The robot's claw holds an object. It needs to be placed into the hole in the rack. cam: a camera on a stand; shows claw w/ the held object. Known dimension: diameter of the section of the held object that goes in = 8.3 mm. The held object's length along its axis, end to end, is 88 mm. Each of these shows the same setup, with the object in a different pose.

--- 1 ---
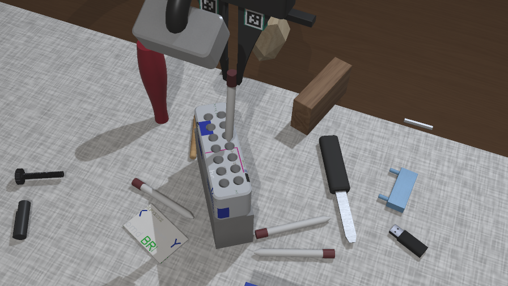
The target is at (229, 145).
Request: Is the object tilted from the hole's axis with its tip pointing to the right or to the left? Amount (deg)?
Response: Left, 3 deg
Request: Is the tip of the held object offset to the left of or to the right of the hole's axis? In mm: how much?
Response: Left, 0.8 mm
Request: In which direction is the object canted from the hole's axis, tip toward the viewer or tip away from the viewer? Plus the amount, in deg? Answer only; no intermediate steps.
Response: Toward, 6 deg
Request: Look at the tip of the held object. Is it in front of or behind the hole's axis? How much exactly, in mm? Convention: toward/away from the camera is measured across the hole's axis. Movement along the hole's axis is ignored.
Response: In front, 1.3 mm
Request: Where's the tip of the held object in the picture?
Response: (228, 141)
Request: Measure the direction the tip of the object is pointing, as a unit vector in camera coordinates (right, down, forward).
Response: [-0.07, 0.69, 0.72]

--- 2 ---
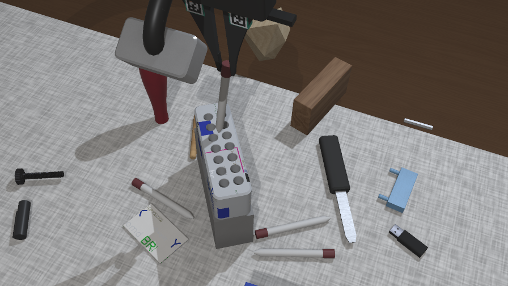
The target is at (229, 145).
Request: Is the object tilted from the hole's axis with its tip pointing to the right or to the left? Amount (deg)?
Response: Left, 7 deg
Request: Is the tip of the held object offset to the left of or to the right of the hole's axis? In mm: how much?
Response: Left, 10.5 mm
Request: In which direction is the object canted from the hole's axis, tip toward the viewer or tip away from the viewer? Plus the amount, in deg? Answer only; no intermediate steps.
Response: Toward, 7 deg
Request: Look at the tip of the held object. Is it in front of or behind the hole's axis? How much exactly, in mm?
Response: Behind, 16.2 mm
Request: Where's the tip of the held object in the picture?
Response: (218, 132)
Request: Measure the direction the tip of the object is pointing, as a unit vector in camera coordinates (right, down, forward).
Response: [-0.13, 0.70, 0.70]
